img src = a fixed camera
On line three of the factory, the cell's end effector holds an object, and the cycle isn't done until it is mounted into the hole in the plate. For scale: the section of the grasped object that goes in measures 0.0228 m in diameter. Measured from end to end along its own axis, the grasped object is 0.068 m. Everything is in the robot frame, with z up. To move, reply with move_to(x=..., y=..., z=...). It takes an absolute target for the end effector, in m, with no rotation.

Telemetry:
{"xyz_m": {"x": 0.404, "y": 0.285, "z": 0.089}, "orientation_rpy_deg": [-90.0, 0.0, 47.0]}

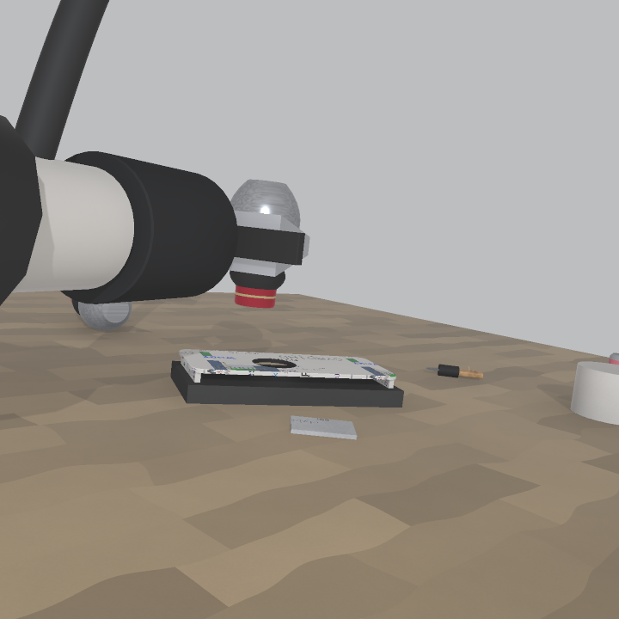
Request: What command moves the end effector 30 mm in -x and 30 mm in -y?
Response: move_to(x=0.374, y=0.255, z=0.089)
